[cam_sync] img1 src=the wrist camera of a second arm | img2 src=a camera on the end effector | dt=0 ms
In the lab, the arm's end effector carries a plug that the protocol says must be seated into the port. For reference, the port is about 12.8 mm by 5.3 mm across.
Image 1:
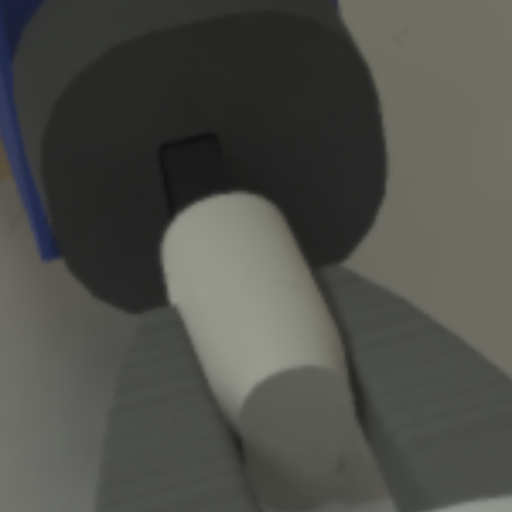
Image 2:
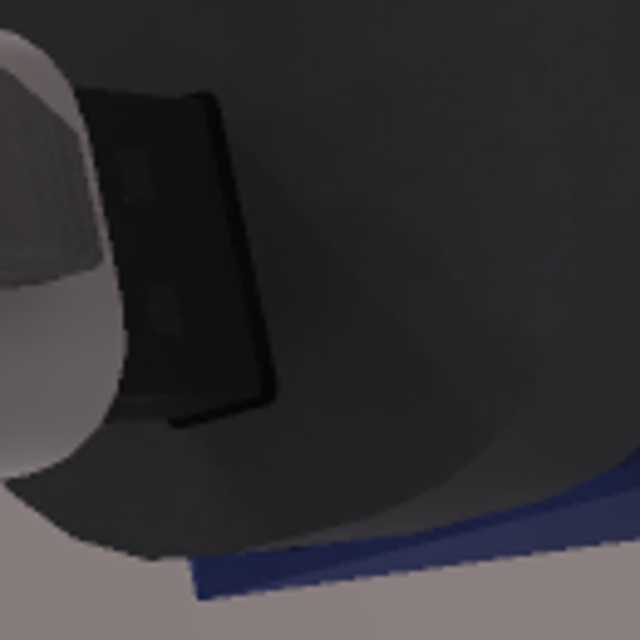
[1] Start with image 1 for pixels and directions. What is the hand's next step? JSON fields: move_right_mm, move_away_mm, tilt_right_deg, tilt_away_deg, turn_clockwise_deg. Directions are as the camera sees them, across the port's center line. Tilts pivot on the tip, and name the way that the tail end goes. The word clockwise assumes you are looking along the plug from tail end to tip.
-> {"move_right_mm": 0.1, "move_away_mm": 0.0, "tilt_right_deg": 0, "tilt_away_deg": 0, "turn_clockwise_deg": 0}
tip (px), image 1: (198,201)
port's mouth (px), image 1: (198,200)
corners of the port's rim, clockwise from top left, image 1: (156,144), (217,130), (239,254), (179,269)
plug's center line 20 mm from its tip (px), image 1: (252,327)
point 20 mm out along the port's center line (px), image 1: (252,326)
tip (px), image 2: (187,259)
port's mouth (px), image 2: (191,260)
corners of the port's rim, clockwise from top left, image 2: (102,120), (215,86), (282,402), (167,433)
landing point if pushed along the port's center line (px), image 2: (189,259)
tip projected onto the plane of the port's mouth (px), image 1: (197,200)

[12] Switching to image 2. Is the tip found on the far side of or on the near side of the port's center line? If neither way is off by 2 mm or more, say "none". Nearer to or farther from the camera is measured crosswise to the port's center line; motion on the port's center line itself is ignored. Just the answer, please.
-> none
